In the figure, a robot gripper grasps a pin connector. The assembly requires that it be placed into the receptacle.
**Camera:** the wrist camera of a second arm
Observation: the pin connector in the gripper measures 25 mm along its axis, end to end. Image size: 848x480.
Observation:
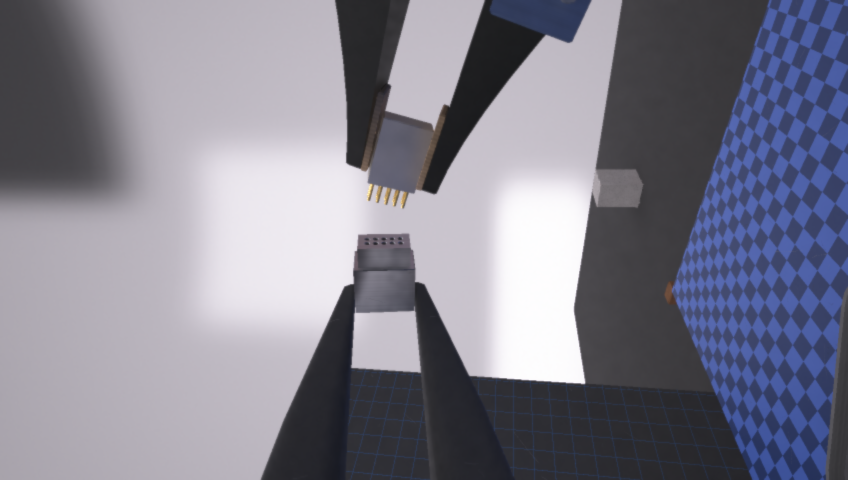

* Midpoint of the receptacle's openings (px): [383, 241]
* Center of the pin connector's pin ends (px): [385, 201]
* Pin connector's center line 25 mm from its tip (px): [408, 121]
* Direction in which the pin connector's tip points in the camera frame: [-0.31, 0.80, 0.51]
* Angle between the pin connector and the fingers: 5 deg
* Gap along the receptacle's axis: 13 mm
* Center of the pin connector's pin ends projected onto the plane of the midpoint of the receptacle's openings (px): [386, 238]
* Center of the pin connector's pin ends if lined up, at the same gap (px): [383, 203]

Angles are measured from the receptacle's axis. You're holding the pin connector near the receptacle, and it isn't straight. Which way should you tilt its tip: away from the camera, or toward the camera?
toward

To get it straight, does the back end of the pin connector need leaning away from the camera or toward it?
Away from the camera

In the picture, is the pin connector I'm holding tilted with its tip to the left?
Yes

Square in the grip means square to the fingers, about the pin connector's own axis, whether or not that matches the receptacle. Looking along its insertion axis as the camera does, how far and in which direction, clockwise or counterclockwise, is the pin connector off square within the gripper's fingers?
It's 14° counterclockwise off square in the fingers.

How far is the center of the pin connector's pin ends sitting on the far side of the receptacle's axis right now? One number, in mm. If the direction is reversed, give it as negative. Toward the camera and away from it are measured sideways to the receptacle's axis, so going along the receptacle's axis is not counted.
+1

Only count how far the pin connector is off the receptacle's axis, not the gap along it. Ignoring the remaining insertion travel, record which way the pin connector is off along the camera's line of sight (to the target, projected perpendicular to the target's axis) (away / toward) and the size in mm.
Away, 1 mm
